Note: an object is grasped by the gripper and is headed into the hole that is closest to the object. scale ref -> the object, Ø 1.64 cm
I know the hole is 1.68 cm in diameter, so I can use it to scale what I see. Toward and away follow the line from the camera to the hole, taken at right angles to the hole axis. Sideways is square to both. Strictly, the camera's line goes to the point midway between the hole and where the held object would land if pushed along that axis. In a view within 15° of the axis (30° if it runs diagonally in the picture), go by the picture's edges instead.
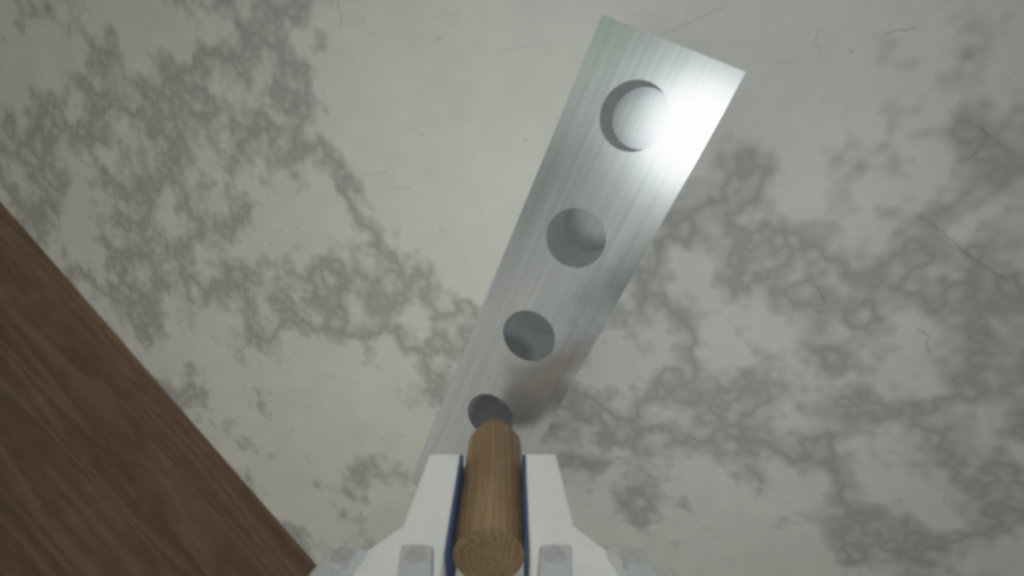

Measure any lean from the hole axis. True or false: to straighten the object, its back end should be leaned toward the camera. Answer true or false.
false
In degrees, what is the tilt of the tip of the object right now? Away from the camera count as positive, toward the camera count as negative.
+11°
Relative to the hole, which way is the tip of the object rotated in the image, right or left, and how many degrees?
Left, 17 degrees
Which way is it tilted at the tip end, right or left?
left
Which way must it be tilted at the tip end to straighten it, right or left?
right
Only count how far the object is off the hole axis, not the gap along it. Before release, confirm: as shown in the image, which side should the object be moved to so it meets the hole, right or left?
Left
